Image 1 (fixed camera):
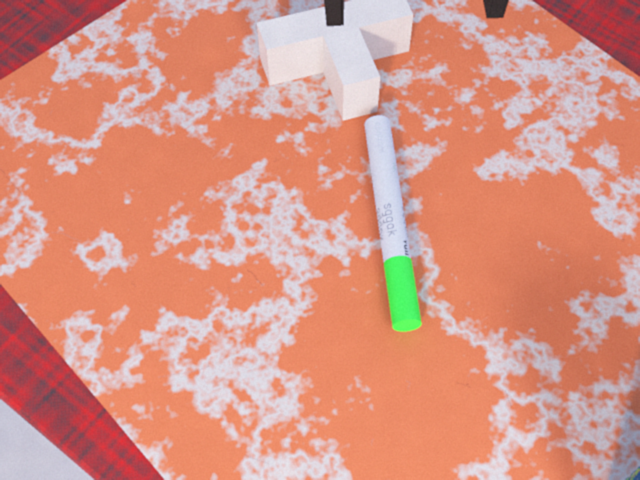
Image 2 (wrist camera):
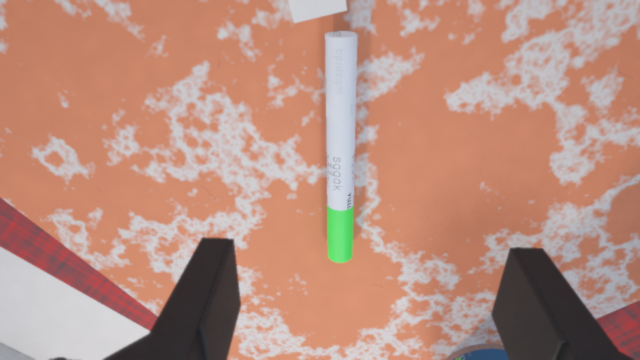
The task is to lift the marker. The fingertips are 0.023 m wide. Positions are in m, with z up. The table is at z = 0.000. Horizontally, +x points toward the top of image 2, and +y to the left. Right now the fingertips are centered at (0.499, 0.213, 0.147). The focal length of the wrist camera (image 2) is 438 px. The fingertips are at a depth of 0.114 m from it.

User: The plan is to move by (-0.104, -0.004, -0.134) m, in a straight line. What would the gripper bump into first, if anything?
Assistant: Nothing

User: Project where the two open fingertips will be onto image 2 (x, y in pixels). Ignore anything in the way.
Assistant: (301, 254) and (406, 258)
